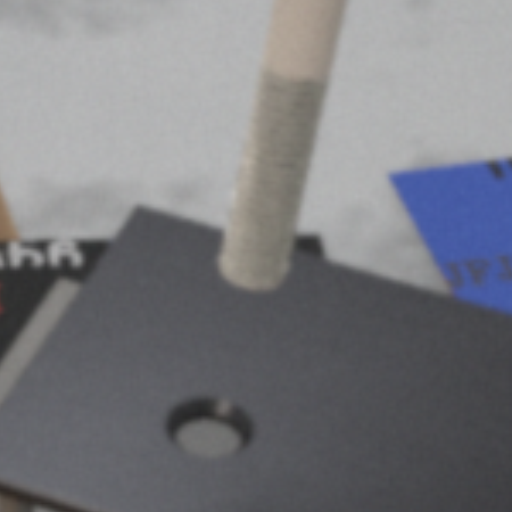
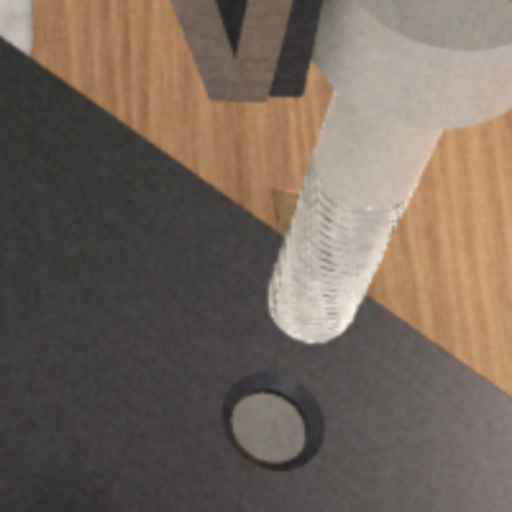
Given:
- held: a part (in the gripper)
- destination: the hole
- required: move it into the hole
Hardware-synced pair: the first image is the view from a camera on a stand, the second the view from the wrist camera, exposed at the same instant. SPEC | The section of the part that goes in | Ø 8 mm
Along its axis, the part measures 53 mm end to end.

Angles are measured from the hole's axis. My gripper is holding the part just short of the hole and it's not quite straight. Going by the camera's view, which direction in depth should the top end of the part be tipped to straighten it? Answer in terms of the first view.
Toward the camera
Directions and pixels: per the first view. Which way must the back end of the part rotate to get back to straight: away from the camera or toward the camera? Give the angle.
Toward the camera, 7°
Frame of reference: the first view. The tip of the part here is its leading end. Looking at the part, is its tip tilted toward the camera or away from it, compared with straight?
toward
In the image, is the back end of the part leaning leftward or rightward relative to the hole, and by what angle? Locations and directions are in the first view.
Rightward, 5°
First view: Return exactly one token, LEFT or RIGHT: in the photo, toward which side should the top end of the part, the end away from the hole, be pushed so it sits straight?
LEFT
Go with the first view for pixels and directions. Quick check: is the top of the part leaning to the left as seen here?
No.
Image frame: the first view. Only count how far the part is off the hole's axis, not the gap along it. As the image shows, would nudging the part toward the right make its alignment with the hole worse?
Yes
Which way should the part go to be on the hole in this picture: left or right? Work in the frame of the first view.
left
